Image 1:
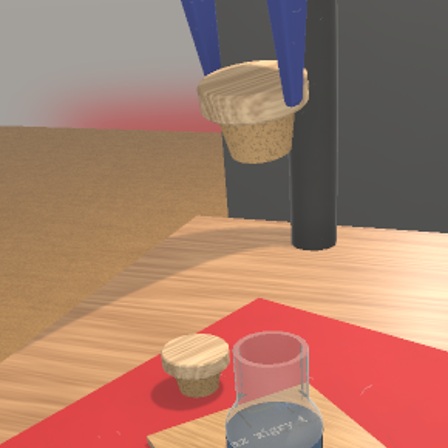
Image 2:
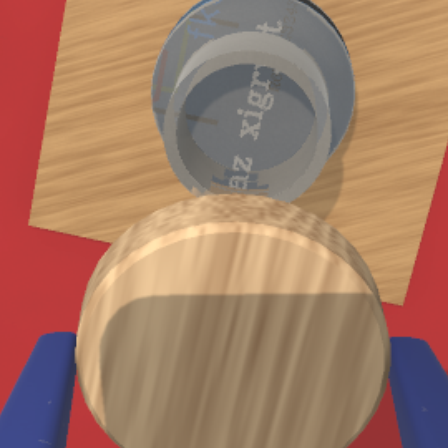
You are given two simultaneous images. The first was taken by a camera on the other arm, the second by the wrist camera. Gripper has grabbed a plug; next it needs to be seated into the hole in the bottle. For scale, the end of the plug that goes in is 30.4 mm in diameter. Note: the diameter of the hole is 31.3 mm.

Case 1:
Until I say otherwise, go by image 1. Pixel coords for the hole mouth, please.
(270, 348)

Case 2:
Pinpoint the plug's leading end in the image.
(261, 150)

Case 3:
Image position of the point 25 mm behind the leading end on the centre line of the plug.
(252, 86)

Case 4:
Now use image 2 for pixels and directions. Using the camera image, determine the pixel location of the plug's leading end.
(227, 266)

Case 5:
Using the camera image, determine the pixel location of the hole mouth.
(246, 133)

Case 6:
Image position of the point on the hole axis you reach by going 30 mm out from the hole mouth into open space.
(241, 167)

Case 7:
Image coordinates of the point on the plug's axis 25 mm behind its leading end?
(230, 353)

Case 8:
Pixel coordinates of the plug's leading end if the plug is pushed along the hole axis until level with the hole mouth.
(246, 134)

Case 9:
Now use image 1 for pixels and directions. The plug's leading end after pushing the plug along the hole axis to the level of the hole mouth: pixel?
(270, 348)

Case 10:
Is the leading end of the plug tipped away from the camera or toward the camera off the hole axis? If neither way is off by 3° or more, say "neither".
Away

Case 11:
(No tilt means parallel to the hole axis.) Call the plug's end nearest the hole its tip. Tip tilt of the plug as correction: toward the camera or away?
As correction, the tip should be tilted 9° toward the camera.

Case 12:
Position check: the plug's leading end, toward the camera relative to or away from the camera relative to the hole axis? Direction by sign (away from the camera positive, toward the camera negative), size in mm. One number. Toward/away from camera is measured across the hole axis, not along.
0.0

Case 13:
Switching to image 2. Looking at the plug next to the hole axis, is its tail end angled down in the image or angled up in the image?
Down

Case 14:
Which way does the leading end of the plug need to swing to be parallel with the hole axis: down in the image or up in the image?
Down

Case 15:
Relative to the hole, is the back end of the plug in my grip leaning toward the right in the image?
Yes
